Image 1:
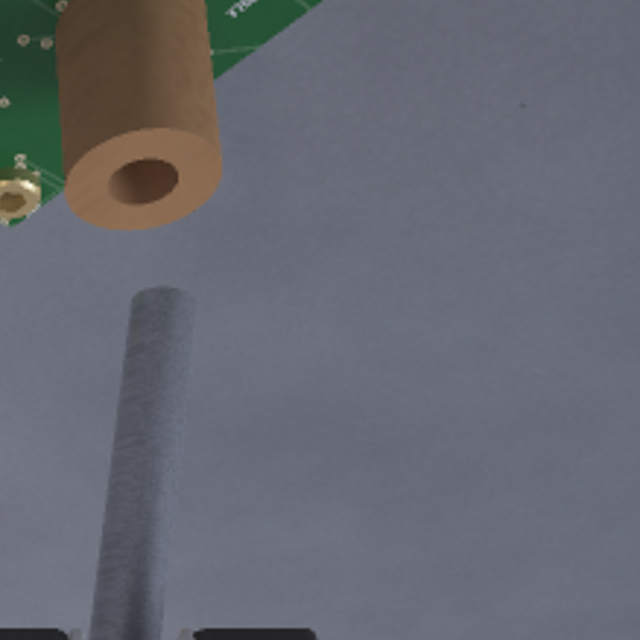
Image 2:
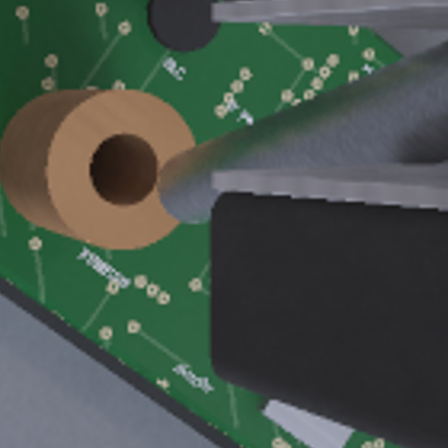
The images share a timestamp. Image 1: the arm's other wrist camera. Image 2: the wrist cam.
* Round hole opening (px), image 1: (142, 182)
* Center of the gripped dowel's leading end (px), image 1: (164, 304)
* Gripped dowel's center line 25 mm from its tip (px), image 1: (129, 597)
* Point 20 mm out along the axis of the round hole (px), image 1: (160, 393)
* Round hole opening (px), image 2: (124, 169)
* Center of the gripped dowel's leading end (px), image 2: (192, 187)
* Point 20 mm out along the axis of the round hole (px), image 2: (221, 184)
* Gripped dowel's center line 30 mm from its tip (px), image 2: (372, 127)
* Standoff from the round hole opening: 12.5 mm
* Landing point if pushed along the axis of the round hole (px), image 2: (135, 177)
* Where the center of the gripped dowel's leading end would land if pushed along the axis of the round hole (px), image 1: (152, 175)
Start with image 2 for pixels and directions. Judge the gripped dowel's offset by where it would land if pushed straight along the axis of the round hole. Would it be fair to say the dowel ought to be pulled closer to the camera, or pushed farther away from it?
pulled
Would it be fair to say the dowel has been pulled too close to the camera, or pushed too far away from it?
pushed
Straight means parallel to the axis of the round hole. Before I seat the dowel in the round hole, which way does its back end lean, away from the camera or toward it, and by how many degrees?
Toward the camera, by 5 degrees.
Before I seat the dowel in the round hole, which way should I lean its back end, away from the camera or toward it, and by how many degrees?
Away from the camera, by 5 degrees.
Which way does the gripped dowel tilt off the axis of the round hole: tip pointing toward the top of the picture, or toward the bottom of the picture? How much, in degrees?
Down, 9°
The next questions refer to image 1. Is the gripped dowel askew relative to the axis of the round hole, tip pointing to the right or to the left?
Right
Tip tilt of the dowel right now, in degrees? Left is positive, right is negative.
-10°
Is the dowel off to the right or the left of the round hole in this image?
The right
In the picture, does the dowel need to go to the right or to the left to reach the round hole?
It needs to go to the left.
